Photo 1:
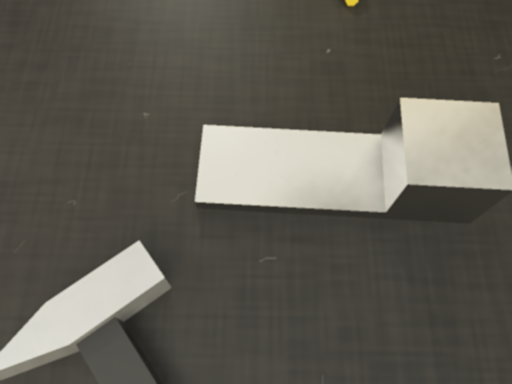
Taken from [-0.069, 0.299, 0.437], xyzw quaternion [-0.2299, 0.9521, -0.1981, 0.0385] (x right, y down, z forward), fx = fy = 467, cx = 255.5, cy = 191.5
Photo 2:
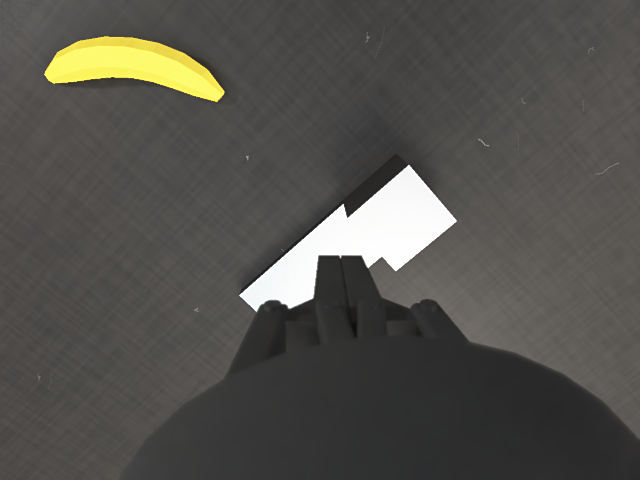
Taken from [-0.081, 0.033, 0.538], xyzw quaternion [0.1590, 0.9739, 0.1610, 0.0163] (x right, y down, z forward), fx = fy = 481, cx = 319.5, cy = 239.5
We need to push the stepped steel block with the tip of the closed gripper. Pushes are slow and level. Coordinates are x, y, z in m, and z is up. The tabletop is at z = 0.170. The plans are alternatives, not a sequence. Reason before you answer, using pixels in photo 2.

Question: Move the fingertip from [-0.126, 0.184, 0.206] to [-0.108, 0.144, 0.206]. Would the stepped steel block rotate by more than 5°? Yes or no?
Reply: Center of mass: [368, 230]
Path: [432, 262] to [395, 221]
Looking along the push, its line passes 0.021 m right of the center of mass.
Pushing on the right turns it counterclockwise.
Answer: Yes

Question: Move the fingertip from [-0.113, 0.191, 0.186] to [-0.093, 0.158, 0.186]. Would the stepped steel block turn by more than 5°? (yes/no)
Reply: Center of mass: [368, 230]
Path: [413, 266] to [377, 235]
Looking along the push, its line passes 0.001 m right of the center of mass.
That leaves almost no lever to turn it.
Answer: no

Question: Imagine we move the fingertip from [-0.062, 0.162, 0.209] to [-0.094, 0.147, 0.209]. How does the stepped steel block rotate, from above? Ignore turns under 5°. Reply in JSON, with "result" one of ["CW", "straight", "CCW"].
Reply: Center of mass: [368, 230]
Path: [341, 263] to [378, 231]
The line of the push goes through the center of mass.
That leaves almost no lever to turn it.
Answer: {"result": "straight"}

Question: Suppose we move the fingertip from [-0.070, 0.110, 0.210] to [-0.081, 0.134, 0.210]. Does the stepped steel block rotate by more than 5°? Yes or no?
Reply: Center of mass: [368, 230]
Path: [331, 194] to [356, 221]
The line of the push goes through the center of mass.
That leaves almost no lever to turn it.
Answer: No
